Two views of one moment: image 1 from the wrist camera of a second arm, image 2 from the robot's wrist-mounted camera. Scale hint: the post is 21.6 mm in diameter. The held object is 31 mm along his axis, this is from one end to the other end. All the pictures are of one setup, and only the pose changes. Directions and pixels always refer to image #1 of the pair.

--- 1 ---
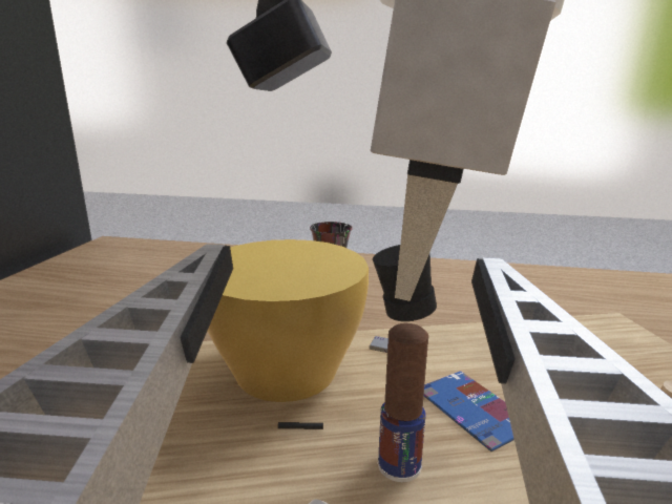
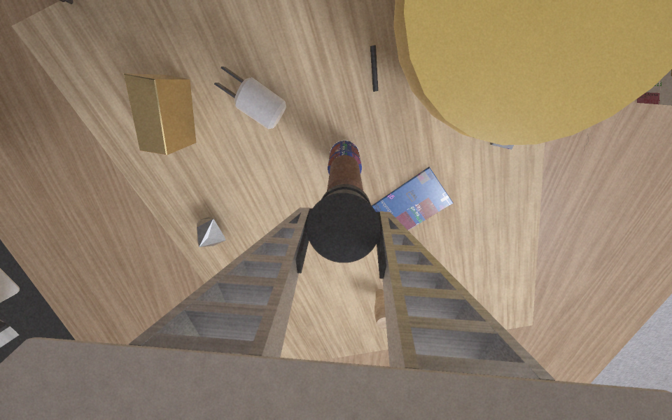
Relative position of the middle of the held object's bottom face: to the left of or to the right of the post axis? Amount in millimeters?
1 mm right

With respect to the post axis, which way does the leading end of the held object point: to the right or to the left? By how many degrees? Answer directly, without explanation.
13 degrees right
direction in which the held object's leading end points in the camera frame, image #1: [0.22, 0.92, 0.32]

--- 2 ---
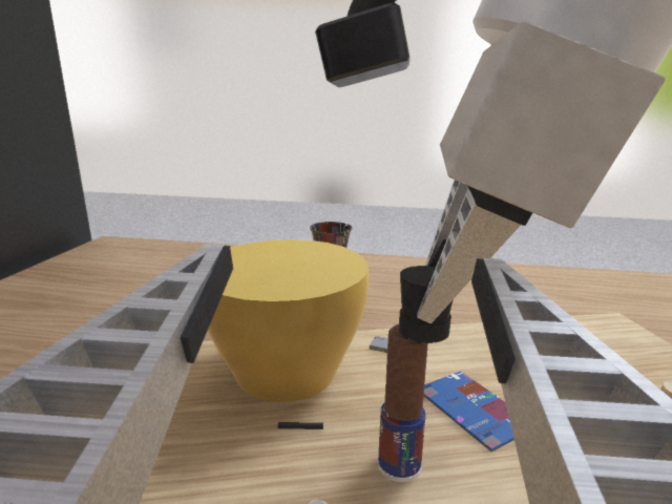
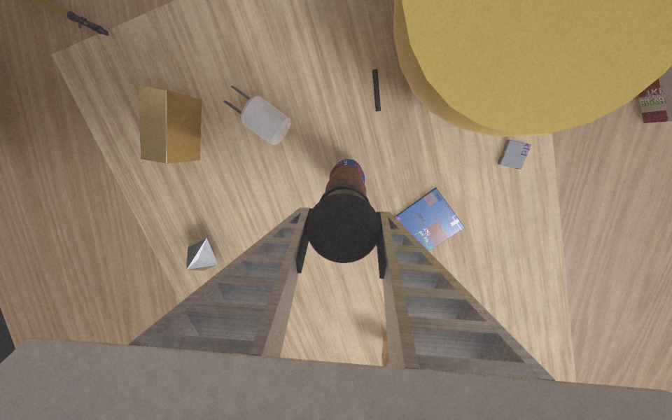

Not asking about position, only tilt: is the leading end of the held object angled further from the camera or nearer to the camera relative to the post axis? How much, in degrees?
1 degree nearer

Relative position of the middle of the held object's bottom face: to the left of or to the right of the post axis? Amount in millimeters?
8 mm right

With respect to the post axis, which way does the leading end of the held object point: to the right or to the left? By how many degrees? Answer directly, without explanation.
0 degrees
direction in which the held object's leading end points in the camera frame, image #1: [-0.02, 0.95, 0.32]

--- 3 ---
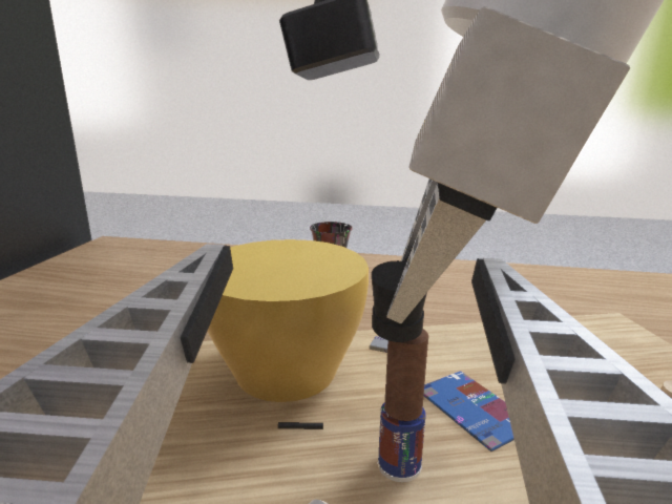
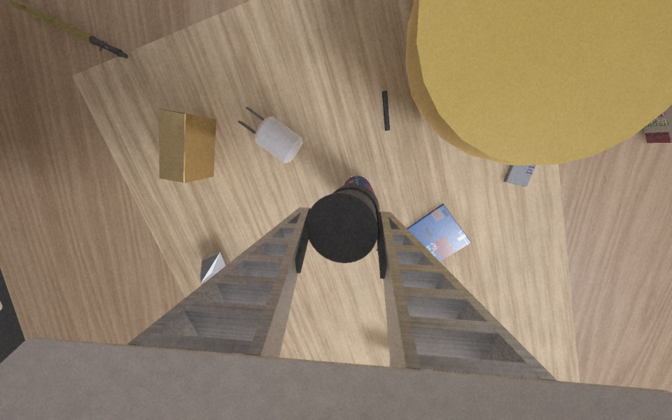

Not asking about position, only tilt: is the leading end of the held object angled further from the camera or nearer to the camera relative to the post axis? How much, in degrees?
10 degrees further

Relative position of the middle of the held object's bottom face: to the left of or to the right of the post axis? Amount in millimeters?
6 mm left

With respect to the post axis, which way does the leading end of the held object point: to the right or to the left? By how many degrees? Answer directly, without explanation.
1 degree left
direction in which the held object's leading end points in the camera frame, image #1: [0.01, 0.88, 0.48]
